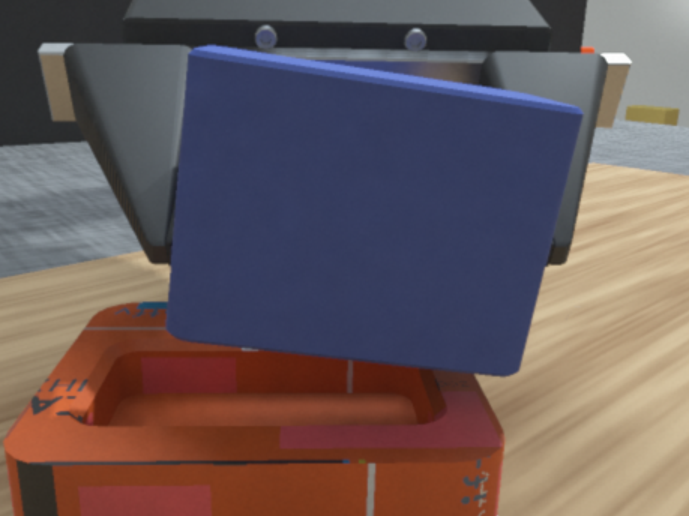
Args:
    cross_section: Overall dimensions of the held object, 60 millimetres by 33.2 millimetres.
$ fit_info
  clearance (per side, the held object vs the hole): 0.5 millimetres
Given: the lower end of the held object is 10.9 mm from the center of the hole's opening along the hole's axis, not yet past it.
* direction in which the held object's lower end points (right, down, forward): [-0.15, 0.94, 0.32]
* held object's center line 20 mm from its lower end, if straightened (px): (343, 217)
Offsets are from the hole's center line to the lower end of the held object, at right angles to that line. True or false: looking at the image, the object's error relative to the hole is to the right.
True
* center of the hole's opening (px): (263, 376)
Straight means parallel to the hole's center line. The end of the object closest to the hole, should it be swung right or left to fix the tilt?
It should be swung right.
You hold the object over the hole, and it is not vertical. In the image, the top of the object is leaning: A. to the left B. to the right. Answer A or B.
B
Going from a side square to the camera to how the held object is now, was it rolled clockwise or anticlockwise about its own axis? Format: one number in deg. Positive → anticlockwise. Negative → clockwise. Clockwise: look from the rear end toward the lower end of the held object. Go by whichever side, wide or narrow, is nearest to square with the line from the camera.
7
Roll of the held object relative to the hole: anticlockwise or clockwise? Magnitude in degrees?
1° anticlockwise
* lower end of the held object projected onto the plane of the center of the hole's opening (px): (339, 378)
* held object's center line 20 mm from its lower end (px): (358, 218)
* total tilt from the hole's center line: 7°
